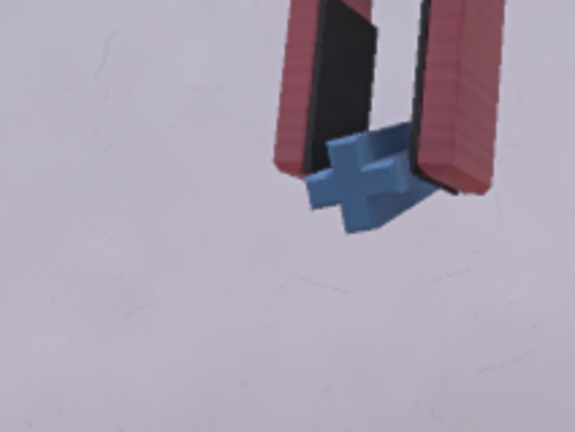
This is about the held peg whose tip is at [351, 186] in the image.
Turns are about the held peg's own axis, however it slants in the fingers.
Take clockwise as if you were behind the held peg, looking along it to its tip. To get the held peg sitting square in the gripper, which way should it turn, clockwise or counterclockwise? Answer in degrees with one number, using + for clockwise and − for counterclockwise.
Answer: -10.3
